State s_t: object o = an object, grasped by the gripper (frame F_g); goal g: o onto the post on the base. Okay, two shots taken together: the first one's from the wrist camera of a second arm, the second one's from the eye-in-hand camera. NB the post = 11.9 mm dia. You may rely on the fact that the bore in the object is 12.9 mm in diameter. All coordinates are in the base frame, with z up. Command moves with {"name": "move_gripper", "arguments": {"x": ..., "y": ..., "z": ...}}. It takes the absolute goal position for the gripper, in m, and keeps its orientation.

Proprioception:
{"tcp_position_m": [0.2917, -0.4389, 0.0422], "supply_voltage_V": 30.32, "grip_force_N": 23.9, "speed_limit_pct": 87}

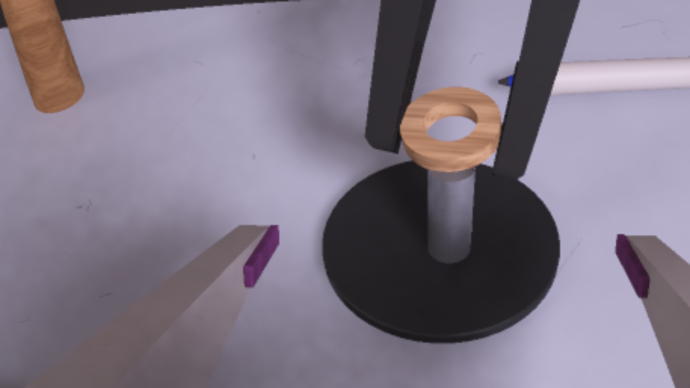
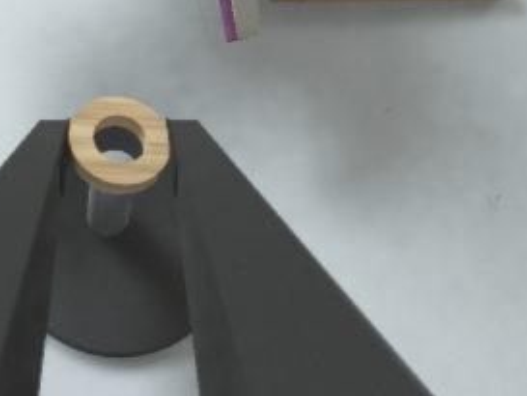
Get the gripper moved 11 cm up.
{"name": "move_gripper", "arguments": {"x": 0.2917, "y": -0.4389, "z": 0.1522}}
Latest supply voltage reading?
30.32 V
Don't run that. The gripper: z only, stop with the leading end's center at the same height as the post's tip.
{"name": "move_gripper", "arguments": {"x": 0.2917, "y": -0.4389, "z": 0.0312}}
